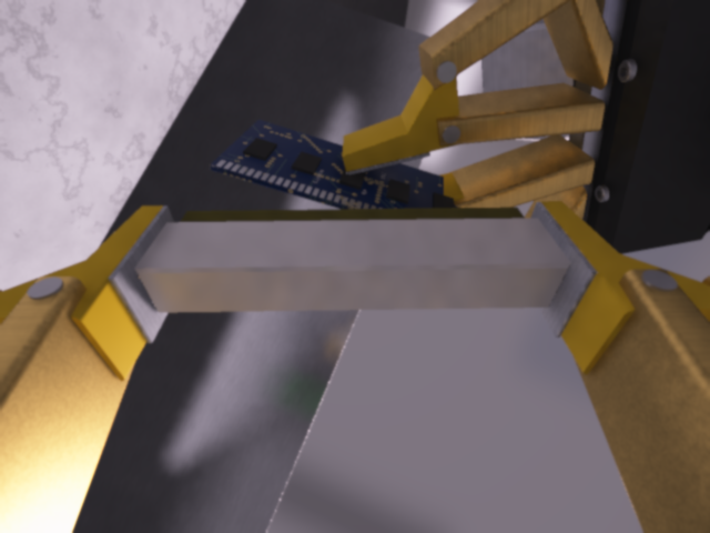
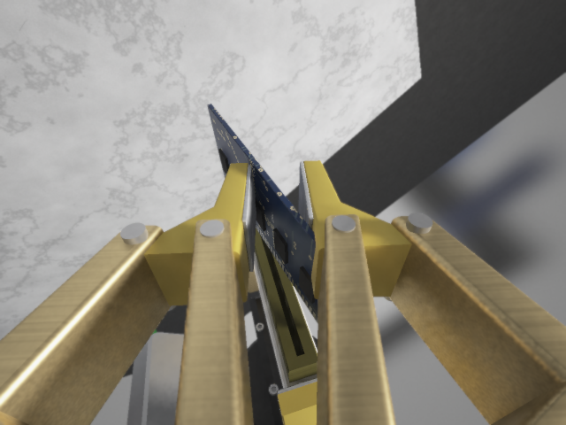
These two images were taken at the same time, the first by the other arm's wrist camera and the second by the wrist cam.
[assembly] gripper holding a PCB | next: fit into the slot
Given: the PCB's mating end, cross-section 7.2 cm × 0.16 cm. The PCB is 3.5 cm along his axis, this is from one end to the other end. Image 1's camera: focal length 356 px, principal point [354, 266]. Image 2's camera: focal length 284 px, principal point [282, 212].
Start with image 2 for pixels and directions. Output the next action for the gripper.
Tilt the PCB's back end 10° away from the camera, pivoting on its leading end. Roll it 14° clockwise, as seen from its back end. Move the PCB 1 mm right and 3 mm towards the camera. Then slide it straight in.

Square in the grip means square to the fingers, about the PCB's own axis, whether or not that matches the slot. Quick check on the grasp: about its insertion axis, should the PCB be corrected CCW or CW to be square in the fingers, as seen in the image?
CW

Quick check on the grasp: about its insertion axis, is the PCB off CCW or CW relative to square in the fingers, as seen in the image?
CCW
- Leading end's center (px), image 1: [342, 207]
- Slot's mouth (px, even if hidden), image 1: [352, 224]
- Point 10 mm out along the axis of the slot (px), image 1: [352, 203]
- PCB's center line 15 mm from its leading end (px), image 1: [351, 181]
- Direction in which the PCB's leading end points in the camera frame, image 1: [-0.16, 0.65, -0.75]
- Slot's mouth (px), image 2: [270, 257]
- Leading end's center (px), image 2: [265, 239]
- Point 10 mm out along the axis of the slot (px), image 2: [267, 239]
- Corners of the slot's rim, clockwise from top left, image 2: [250, 201], [254, 200], [303, 351], [296, 353]
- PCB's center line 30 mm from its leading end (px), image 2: [258, 178]
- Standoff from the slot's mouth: 7 mm
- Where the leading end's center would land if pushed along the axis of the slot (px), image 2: [267, 252]
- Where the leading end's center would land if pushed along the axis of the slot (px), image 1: [341, 222]

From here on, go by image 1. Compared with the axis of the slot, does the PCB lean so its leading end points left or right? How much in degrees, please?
Left, 10°
